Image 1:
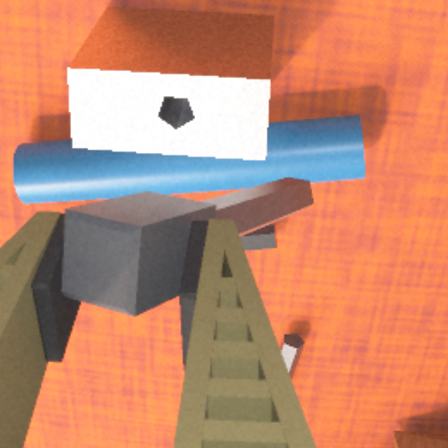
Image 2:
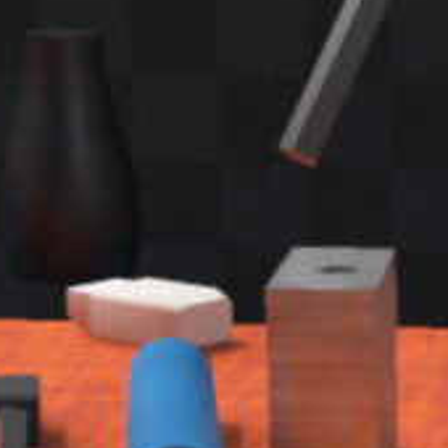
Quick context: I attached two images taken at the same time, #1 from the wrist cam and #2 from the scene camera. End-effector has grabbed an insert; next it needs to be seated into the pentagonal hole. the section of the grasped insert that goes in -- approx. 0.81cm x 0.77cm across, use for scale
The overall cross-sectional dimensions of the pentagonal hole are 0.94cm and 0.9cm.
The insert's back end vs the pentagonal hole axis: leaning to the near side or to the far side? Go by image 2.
Far side

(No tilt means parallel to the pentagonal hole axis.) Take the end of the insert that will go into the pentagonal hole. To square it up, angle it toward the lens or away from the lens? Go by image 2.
Away from the lens

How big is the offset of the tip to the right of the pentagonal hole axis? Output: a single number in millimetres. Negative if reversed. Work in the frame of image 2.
-7.0

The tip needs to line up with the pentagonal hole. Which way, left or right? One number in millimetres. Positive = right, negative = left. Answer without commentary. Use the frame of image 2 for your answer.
7.0

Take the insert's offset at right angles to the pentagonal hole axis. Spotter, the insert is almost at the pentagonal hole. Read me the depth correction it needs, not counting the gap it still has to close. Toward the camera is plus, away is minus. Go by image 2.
-28.8 mm

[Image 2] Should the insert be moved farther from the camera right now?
Yes

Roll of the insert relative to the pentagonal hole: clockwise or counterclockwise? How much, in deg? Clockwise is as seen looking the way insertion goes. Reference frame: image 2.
Counterclockwise, 2°
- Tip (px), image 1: [297, 194]
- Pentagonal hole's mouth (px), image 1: [176, 111]
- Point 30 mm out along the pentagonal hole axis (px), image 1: [157, 176]
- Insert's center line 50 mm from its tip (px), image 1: [186, 232]
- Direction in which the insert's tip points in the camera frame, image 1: [0.36, -0.01, 0.93]
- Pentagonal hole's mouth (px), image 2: [336, 269]
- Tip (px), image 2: [298, 157]
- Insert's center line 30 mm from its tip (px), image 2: [360, 21]
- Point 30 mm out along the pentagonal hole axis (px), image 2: [333, 125]
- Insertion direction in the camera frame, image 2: [-0.03, 0.96, 0.26]
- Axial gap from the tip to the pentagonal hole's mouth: 27.5 mm
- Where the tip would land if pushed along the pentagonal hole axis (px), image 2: [302, 295]
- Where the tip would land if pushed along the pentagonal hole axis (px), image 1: [296, 133]

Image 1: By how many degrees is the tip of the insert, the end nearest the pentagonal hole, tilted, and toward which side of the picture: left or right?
24° to the right

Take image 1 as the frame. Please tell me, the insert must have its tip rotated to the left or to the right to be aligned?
To the left.
